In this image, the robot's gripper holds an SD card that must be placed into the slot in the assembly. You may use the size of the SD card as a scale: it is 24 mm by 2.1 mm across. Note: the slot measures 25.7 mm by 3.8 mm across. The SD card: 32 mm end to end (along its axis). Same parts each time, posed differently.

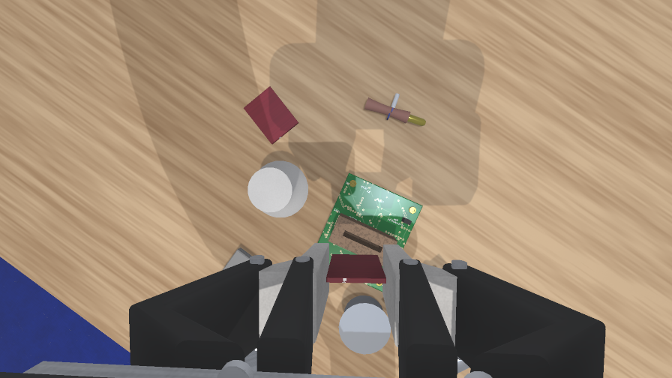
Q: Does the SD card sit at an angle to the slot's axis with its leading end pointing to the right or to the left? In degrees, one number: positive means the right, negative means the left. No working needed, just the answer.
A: -1
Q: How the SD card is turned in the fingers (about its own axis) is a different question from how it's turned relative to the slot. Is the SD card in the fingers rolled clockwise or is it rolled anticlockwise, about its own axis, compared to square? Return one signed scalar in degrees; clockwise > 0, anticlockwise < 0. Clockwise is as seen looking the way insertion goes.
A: 0
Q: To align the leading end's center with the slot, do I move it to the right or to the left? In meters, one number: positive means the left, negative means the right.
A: -0.005

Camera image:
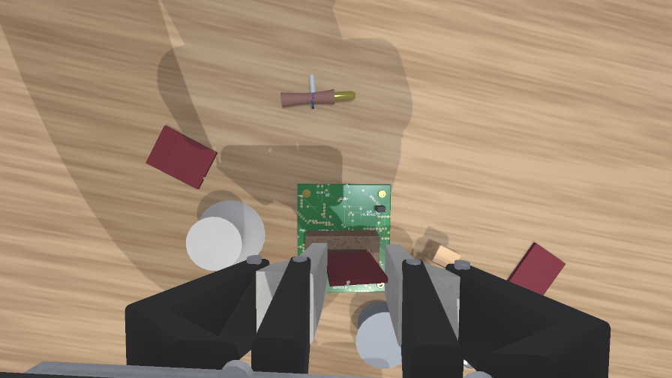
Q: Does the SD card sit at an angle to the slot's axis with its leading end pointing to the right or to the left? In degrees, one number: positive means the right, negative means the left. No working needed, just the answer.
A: -6
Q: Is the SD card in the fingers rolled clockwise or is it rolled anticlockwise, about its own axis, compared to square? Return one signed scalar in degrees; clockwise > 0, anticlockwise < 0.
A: 0
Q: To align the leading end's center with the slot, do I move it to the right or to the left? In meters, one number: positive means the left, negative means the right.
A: 0.002

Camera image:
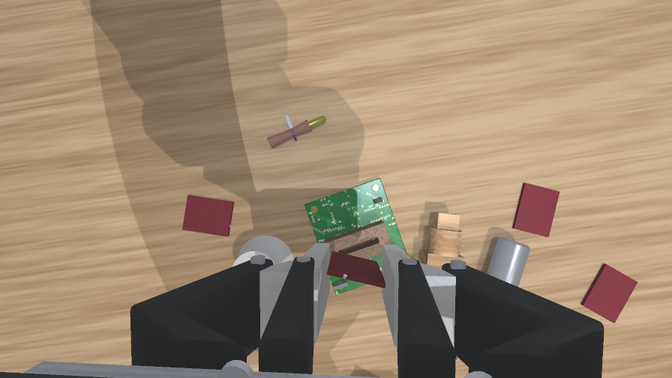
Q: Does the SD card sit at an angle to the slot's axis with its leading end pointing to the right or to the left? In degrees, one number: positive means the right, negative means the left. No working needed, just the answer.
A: 0
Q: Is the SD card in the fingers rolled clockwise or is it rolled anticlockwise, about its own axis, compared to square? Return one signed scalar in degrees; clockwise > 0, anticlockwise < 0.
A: 12
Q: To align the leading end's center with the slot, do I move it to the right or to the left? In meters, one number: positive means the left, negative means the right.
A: -0.004

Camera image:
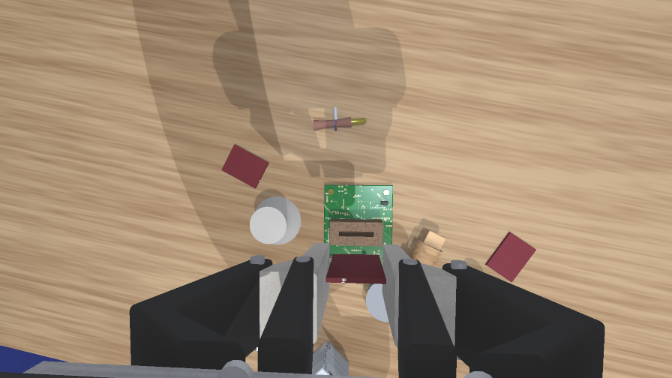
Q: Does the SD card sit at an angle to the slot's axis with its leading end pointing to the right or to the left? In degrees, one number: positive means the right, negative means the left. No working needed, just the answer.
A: 0
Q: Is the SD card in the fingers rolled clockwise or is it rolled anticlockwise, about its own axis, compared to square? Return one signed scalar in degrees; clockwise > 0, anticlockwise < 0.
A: 0
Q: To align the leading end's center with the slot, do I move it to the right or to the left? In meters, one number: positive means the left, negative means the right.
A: 0.000

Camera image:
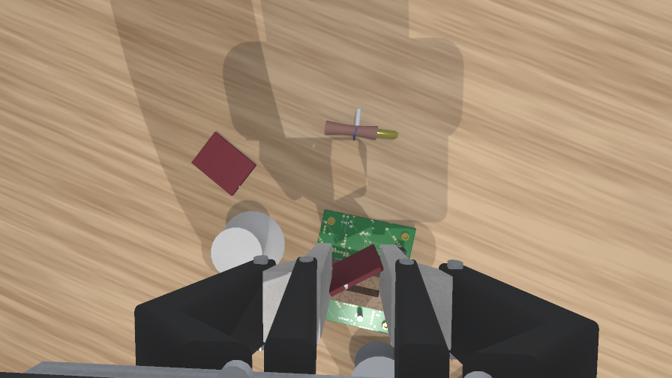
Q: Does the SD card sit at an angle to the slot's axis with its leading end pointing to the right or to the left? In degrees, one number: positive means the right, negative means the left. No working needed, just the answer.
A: -2
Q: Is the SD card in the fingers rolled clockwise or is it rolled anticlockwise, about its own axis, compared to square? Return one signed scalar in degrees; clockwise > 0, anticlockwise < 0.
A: -28
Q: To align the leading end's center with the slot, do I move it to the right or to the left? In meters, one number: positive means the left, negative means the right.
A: -0.001

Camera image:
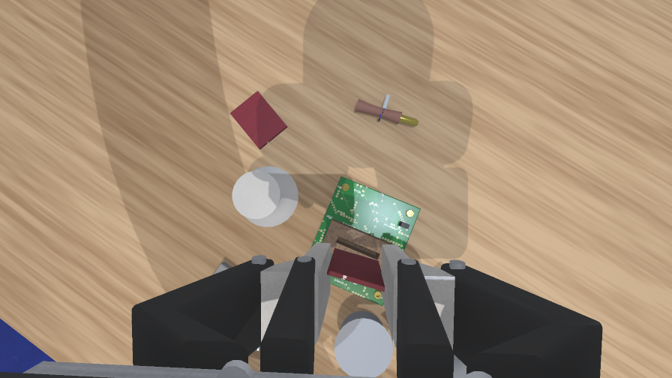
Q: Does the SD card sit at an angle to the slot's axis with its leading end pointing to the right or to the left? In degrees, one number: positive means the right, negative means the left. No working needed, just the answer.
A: 1
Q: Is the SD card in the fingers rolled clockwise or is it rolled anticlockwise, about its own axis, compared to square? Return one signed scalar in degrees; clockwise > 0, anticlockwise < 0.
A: 15
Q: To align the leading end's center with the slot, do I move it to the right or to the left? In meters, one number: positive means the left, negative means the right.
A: -0.001
